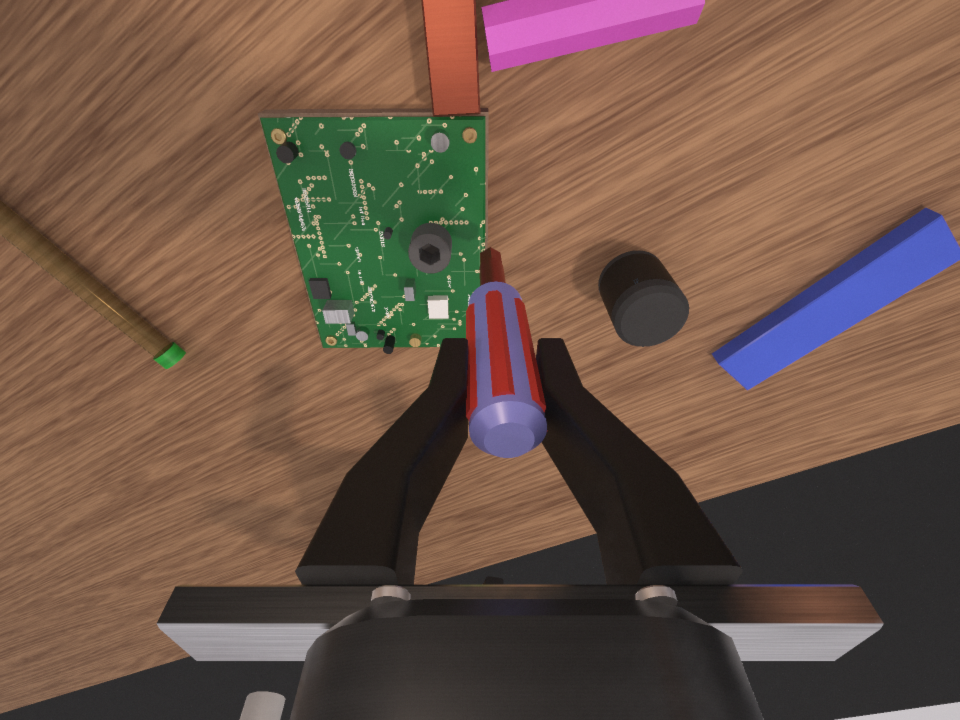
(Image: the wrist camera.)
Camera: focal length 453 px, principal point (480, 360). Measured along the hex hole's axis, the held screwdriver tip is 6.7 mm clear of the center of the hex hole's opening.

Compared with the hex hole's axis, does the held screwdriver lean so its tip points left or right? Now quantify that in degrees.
Left, 1°

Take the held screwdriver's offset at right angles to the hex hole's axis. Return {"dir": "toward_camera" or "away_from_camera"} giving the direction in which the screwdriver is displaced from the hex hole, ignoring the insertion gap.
{"dir": "toward_camera"}

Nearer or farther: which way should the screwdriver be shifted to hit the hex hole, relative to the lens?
Farther

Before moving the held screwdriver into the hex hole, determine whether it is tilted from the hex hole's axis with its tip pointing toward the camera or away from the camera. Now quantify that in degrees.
Away, 2°

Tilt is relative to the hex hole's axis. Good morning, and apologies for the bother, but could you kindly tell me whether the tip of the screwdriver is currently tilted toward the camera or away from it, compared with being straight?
Away
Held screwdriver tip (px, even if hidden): (490, 257)
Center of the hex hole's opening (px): (429, 254)
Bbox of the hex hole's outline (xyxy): [418, 244, 440, 264]
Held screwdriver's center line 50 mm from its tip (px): (497, 331)
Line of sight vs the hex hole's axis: 26°
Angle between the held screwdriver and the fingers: 4°
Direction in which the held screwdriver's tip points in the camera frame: [-0.02, -0.59, 0.80]
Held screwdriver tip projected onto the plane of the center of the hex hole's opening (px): (489, 249)
